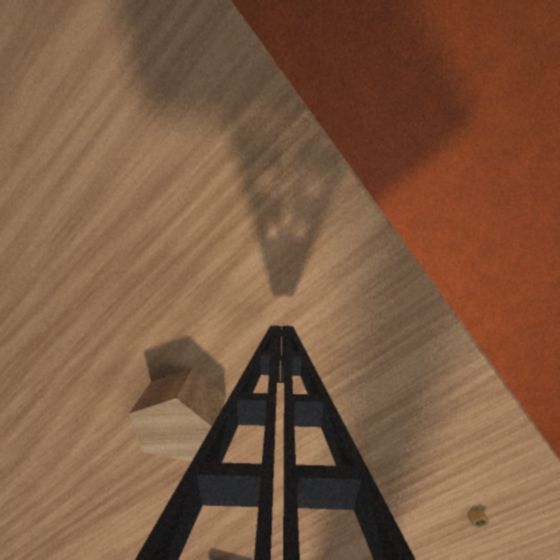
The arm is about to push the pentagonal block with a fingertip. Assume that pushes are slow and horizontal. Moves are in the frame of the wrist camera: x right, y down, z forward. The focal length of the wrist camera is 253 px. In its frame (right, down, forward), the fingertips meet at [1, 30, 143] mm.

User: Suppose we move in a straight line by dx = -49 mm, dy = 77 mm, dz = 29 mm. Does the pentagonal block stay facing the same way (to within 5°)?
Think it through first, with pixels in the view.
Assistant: The push goes from [281, 333] to [209, 438].
In the view, it goes mostly down.
The center of mass is at [180, 414]. Projected to the push's height, it's at [176, 422].
The push's line passes right of the center of mass.
Pushing down, right of the center of mass, turns it clockwise.
Answer: No

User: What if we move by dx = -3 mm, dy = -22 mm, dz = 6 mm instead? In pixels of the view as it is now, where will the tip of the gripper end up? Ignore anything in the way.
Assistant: [276, 293]

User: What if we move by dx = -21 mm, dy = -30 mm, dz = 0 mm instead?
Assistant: [243, 280]

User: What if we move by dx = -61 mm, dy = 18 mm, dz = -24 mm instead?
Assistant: [152, 383]

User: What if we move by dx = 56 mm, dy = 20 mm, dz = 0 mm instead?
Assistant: [380, 368]
